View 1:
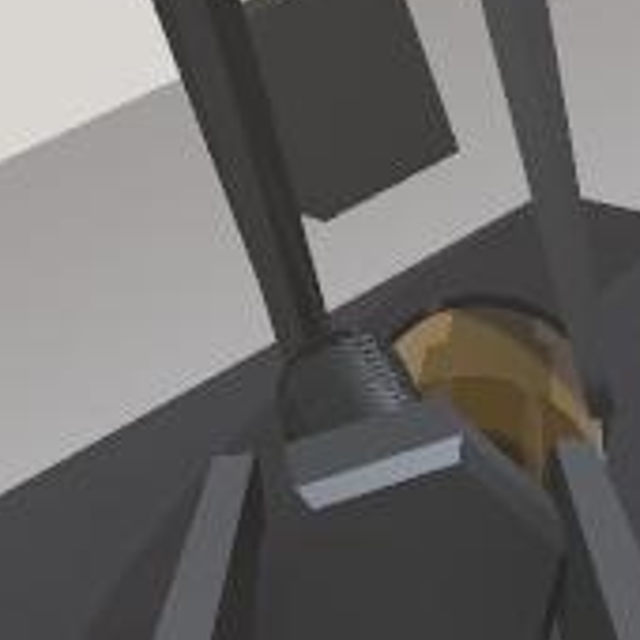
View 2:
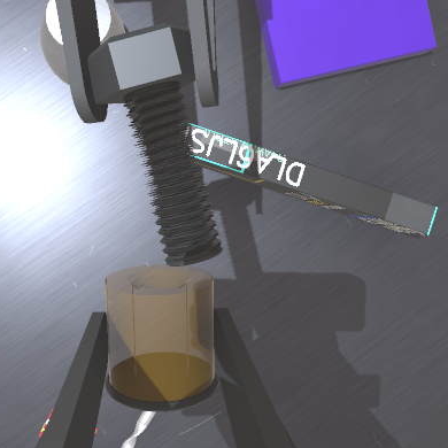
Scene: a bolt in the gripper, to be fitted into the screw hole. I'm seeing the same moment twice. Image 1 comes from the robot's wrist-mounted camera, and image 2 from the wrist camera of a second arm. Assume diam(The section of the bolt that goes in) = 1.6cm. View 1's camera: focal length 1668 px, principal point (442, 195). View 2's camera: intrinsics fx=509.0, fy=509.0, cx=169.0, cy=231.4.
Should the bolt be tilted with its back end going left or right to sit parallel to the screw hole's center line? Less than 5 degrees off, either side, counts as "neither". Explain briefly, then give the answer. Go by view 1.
Tip at (343, 390)
50 mm back along its center line: (409, 569)
If it were straight, that would be at (272, 572)
The difference has a component of 132.1 px right
At about 11.43 px/mm, that's 132.1 / 11.43 = 11.6 mm
Its back end leans asin(11.6 / 50) = 13° that way, so its tip points left
Answer: Left
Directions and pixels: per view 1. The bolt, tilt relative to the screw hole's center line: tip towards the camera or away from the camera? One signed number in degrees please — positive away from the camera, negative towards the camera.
3
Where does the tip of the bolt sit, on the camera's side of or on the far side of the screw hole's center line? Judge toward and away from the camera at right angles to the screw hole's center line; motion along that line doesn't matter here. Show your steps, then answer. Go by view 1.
View 1: tip at (343, 390), screw hole at (472, 503)
View 2: tip at (194, 257), screw hole at (159, 278)
Let g be the gap along the axis, d the offset away from view 1's camera, and s the offset to the right in view 1
s ≈ -18.4 mm
In view 1 it looks -10.9 mm out along the axis: 0.38 g + 0.92 d + 0.11 s = -10.9
In view 2 it looks 5.1 mm out along the axis: 0.96 g + 0.25 d + 0.13 s = 5.1
Solving: g = 11.6 mm, d = -14.4 mm
Answer: Camera's side
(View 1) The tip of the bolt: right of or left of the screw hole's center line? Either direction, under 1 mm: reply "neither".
Left
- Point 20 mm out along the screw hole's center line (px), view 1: (464, 571)
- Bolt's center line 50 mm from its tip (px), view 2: (145, 67)
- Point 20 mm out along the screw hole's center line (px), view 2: (157, 214)
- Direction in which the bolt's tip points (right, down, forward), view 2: [0.25, 0.96, 0.13]
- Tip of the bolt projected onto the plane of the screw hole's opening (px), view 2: (195, 299)
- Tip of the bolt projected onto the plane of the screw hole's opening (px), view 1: (354, 361)
